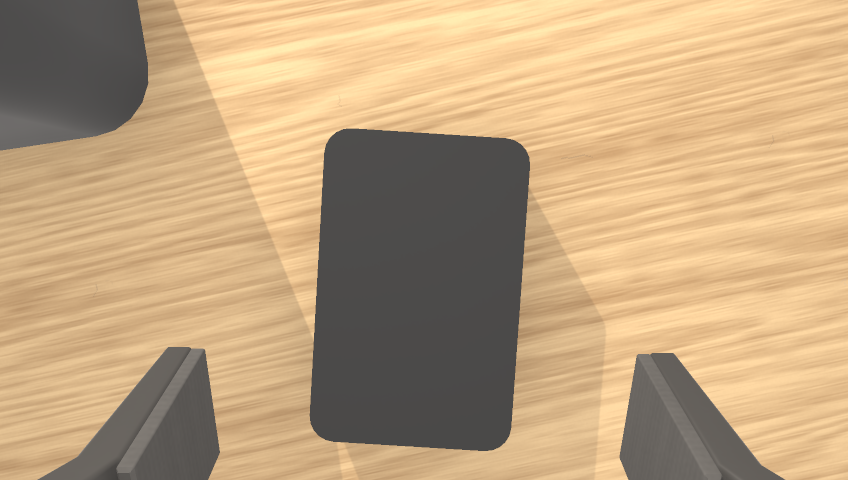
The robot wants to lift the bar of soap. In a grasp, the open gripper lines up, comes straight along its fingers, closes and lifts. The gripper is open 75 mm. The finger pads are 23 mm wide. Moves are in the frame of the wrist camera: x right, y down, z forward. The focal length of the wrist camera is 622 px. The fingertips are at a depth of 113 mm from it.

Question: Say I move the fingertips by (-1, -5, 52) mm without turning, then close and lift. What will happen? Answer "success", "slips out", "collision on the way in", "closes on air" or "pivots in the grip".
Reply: closes on air

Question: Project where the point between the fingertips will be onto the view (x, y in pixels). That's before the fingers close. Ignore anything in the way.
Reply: (418, 334)

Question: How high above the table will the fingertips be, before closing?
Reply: 37 mm

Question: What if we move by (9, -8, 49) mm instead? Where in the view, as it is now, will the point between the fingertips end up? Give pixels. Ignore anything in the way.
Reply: (455, 322)

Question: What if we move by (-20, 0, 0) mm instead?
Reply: (312, 404)
